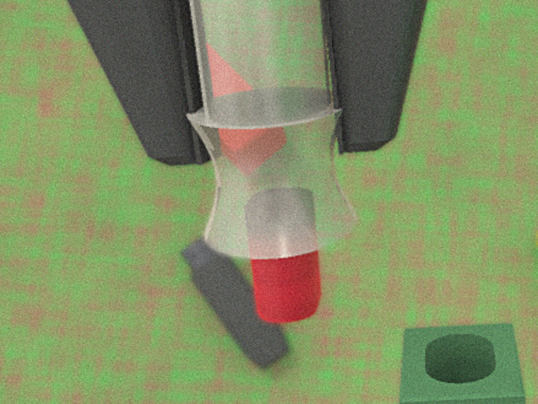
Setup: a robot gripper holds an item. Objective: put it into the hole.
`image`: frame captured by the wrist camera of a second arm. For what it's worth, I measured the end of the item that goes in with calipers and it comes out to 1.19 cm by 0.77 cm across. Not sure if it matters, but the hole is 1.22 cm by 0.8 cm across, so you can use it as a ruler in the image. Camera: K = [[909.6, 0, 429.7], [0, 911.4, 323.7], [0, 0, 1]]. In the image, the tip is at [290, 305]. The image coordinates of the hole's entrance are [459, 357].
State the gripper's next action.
Shift the item 19.7 mm right and 16.1 mm to the near side. Then slide it straight in.
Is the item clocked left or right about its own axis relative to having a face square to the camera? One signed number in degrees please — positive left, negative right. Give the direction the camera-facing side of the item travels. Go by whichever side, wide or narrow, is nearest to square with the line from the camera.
10.6
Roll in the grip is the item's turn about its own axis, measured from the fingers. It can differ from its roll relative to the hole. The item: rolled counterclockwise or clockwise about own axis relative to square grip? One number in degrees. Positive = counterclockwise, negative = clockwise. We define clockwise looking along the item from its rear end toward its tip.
0.0
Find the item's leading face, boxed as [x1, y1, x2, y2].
[259, 288, 320, 323]
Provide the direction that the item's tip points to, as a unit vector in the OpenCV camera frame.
[0.03, 0.91, 0.42]
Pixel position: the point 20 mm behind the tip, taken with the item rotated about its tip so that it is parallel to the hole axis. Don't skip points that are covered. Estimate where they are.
[269, 152]
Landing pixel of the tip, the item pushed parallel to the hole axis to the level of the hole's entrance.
[292, 315]
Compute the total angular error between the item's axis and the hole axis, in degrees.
2.0
